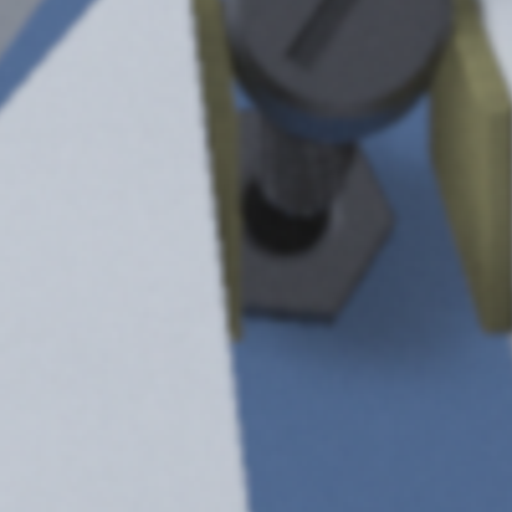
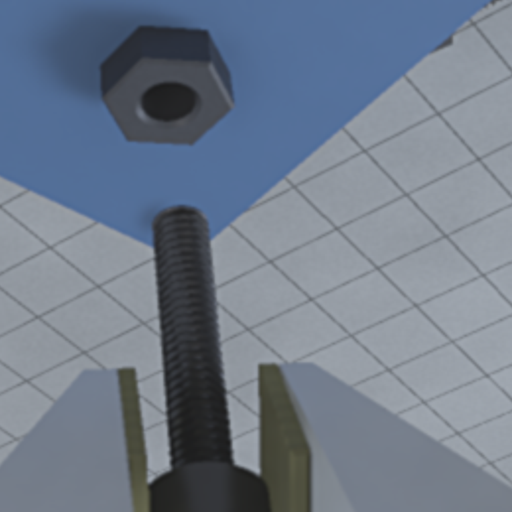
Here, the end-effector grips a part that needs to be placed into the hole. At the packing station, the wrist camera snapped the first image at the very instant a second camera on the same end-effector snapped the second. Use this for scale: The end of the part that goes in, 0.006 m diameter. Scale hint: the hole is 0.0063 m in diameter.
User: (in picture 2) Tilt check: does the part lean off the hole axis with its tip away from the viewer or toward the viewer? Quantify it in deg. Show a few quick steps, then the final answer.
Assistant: If it were straight, the part would be seen about 49° from end-on
It's seen about 49° from end-on
Its tail end leans 49 - 49 = 0°
Answer: 0°
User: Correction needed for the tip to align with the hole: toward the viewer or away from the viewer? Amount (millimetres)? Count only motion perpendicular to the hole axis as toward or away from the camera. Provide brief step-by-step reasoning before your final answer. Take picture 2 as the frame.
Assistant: Tip at [179, 222], hole at [168, 105]
Gap along the axis ≈ 18.4 mm
Pushed straight in, it lands at [168, 98]
Its miss has a component of 7.3 px toward the viewer
Scale that way ≈ 6.37 px/mm
Offset = 7.3 / 6.37 = 1.1 mm
Answer: Away, 1.1 mm
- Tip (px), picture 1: [301, 166]
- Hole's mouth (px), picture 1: [287, 207]
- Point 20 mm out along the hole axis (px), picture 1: [301, 141]
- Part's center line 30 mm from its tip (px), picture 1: [330, 42]
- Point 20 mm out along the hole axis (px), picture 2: [181, 241]
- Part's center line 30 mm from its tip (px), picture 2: [203, 476]
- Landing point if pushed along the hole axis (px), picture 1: [288, 224]
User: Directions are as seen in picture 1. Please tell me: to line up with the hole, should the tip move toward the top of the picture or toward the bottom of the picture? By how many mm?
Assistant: Up, 1.1 mm
